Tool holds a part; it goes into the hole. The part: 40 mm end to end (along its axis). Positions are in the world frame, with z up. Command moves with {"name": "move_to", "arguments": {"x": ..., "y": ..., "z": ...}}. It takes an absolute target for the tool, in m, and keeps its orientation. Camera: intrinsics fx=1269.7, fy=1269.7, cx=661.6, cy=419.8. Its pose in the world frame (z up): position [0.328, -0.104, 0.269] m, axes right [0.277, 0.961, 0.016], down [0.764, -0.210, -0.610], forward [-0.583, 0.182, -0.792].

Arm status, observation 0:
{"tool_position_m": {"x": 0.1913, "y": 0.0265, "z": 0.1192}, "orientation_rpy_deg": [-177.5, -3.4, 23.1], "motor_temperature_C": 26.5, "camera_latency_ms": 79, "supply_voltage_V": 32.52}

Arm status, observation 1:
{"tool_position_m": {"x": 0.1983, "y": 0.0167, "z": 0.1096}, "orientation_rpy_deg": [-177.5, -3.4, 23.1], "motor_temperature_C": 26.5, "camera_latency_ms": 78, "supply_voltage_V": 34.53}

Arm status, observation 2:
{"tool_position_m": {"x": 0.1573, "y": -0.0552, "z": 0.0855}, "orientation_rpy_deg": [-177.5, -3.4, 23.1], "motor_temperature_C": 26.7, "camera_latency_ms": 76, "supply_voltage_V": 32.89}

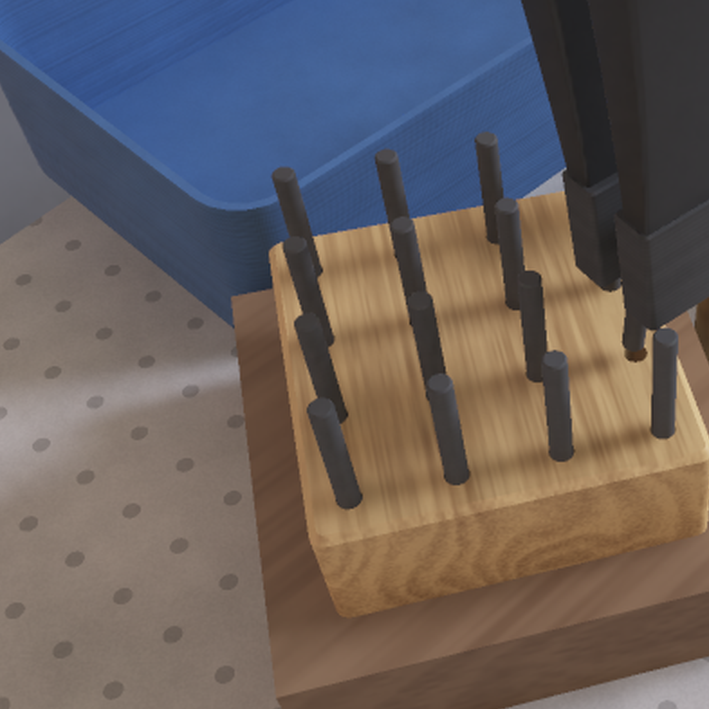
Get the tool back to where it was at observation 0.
{"name": "move_to", "arguments": {"x": 0.1913, "y": 0.0265, "z": 0.1192}}

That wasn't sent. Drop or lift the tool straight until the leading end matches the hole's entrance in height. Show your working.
Now at {"x": 0.1573, "y": -0.0552, "z": 0.0855}
Move by {"x": 0.0000, "y": 0.0000, "z": -0.0035}
x: 0.1573 + 0.0000 = 0.1573
y: -0.0552 + 0.0000 = -0.0552
z: 0.0855 - 0.0035 = 0.0820
Answer: {"name": "move_to", "arguments": {"x": 0.1573, "y": -0.0552, "z": 0.0820}}

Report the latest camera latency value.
76 ms
